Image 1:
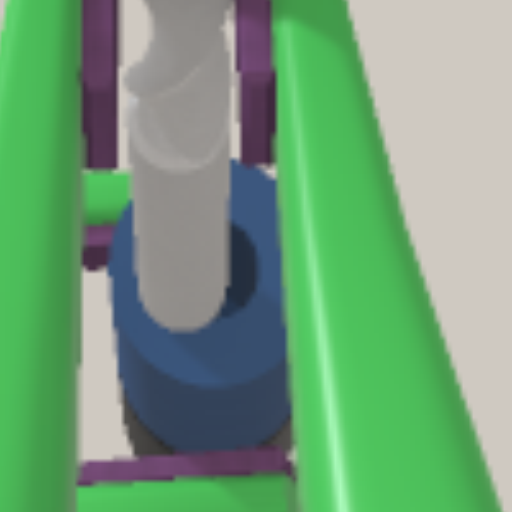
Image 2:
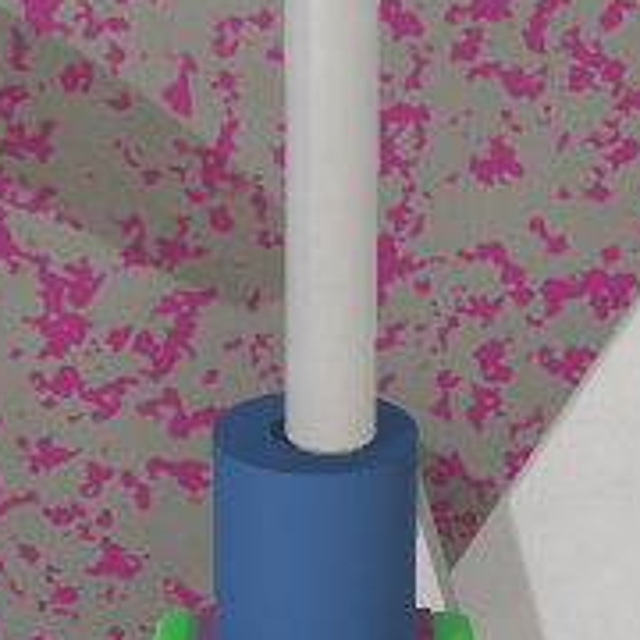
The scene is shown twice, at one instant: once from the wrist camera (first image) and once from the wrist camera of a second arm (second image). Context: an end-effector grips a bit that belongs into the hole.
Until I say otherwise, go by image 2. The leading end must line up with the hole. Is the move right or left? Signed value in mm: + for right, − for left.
-1.1
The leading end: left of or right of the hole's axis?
Right
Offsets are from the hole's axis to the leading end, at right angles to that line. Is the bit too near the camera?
Yes
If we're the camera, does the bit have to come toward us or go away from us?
away from us
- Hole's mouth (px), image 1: (213, 267)
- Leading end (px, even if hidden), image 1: (182, 284)
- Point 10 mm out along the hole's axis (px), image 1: (213, 221)
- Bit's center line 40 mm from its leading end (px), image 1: (177, 72)
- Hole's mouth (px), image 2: (315, 429)
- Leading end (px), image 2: (330, 440)
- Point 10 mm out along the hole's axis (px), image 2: (315, 296)
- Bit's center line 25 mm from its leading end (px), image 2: (331, 91)
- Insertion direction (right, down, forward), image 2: [0.00, 0.98, 0.20]
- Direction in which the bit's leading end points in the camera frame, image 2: [0.00, 0.98, 0.20]
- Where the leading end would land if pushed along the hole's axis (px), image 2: (330, 442)
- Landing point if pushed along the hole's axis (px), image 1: (182, 284)
